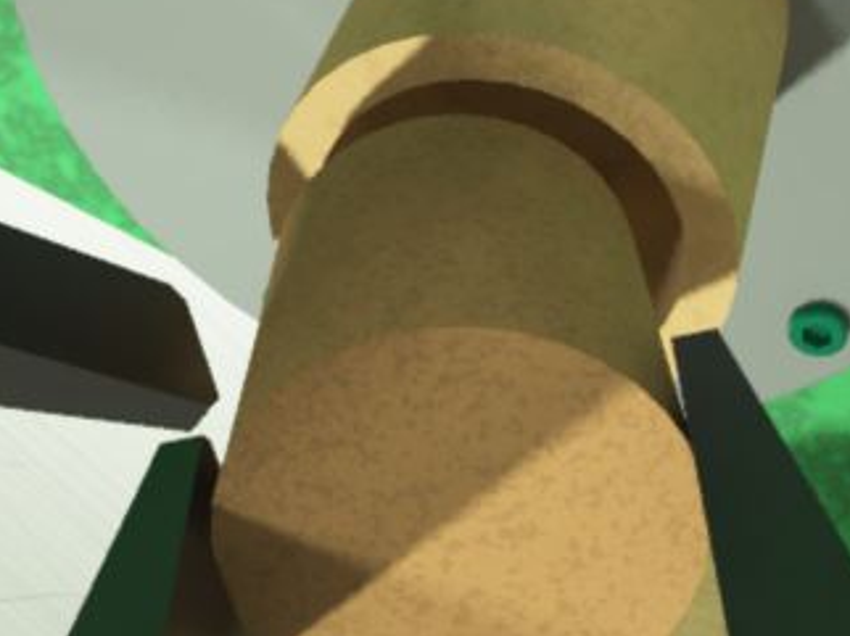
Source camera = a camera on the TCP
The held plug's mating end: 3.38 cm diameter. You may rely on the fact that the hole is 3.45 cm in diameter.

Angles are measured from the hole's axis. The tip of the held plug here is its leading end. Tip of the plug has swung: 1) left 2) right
1

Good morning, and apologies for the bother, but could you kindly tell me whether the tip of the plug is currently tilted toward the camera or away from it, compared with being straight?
Away

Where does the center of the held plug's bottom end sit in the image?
(455, 278)

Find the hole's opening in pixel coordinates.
(496, 240)

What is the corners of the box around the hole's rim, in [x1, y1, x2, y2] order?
[314, 80, 685, 384]

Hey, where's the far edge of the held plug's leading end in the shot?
(410, 422)

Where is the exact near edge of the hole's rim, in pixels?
(551, 94)

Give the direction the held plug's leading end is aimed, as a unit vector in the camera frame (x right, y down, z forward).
[0.02, -0.51, 0.86]

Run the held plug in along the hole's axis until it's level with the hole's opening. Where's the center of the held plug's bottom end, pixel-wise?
(472, 234)

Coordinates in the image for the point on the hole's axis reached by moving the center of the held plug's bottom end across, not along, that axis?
(480, 284)
